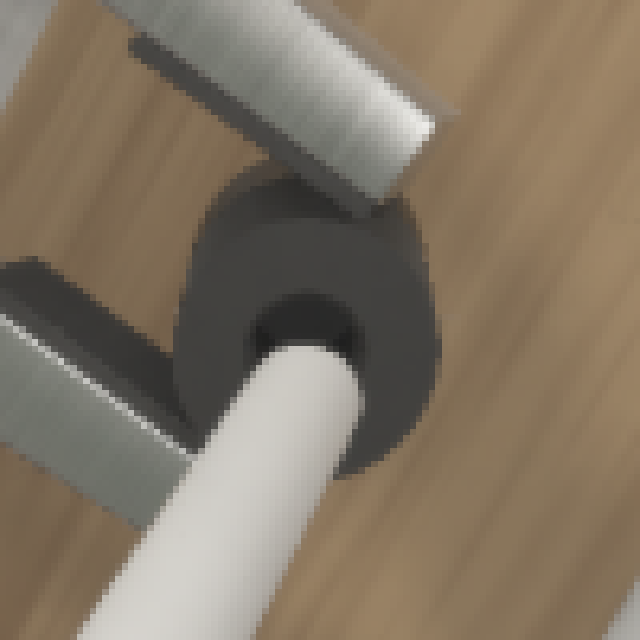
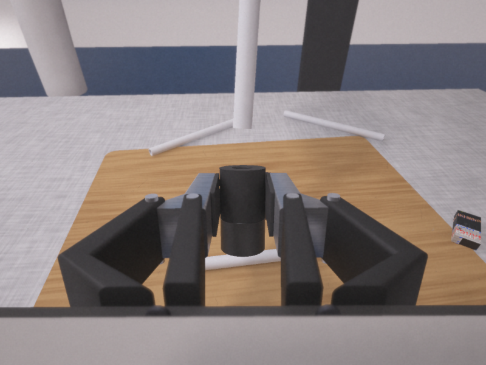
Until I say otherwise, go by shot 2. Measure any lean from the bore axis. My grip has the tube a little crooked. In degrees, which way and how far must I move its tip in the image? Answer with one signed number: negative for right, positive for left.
-3.7°

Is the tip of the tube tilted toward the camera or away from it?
away
